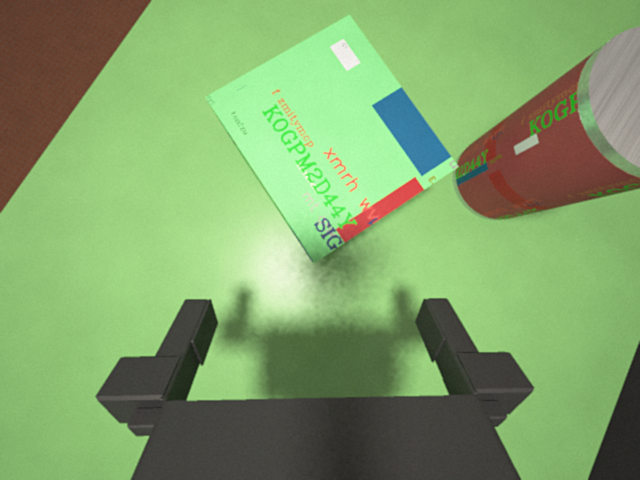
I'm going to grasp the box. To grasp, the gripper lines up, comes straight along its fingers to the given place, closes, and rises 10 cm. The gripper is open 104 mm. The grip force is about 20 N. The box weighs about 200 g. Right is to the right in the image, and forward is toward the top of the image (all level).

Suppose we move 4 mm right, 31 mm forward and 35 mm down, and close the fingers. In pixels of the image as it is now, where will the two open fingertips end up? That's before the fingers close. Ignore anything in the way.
[242, 252] and [399, 253]

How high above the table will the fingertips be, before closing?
44 mm

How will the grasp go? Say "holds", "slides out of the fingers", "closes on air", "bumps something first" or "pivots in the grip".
slides out of the fingers

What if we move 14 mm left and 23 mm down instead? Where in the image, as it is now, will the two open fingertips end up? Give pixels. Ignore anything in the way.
[204, 304] and [379, 303]

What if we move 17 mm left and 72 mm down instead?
[226, 295] and [359, 294]
